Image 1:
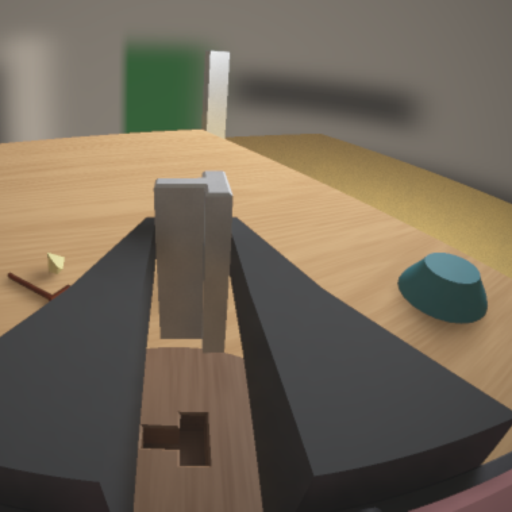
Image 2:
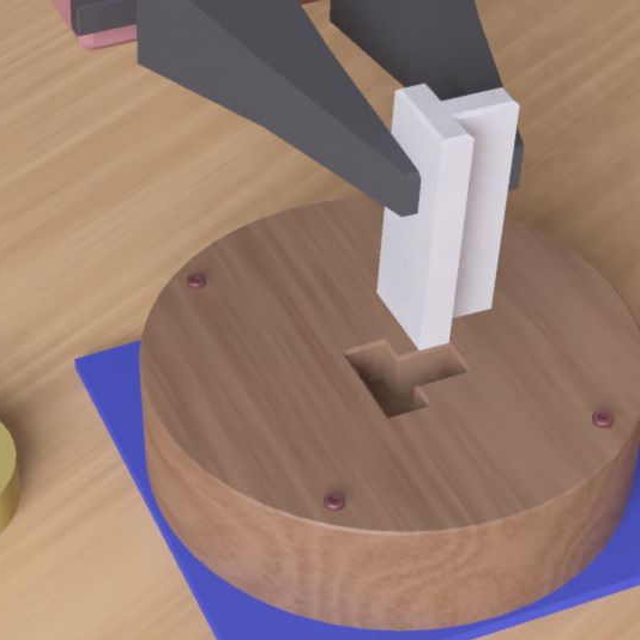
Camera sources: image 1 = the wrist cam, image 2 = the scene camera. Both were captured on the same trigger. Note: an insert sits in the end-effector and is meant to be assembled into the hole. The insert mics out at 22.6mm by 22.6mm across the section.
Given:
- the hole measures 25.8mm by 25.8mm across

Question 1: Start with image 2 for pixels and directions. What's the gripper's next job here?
Tilt the insert's back end 2° left, pivoting on its tip. Shift the insert 6 mm left and 21 mm away from the camera. Then slide it straight in.
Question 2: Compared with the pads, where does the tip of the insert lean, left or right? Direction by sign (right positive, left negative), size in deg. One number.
0
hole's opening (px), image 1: [174, 437]
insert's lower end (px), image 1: [191, 334]
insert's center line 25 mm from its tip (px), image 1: [191, 279]
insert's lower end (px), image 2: [440, 313]
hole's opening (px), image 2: [413, 369]
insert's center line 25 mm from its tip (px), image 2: [450, 230]
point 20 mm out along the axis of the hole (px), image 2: [416, 311]
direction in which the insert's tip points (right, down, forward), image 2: [0.03, 0.76, 0.65]
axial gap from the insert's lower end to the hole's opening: 38 mm
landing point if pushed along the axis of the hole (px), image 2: [433, 428]
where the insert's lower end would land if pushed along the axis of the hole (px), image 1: [187, 398]
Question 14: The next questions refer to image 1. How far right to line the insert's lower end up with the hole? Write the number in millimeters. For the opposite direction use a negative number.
-4
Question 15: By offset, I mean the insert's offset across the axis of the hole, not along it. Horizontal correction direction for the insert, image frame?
left
